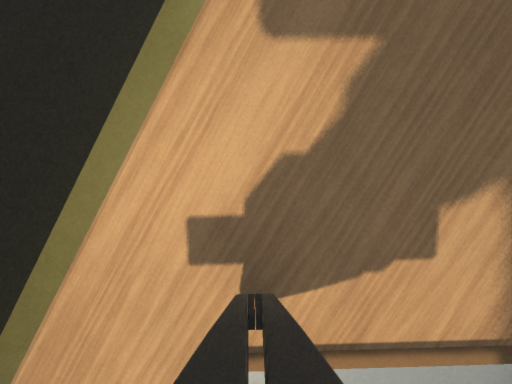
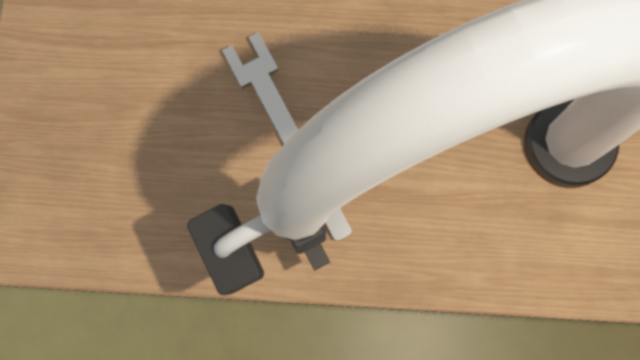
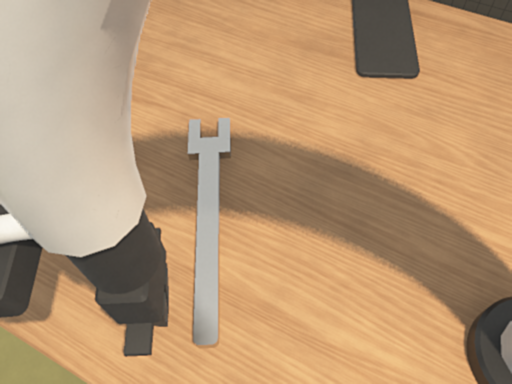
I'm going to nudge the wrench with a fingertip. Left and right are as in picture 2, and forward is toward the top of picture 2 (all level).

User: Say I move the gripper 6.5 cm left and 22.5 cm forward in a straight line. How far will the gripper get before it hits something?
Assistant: About 10.3 cm
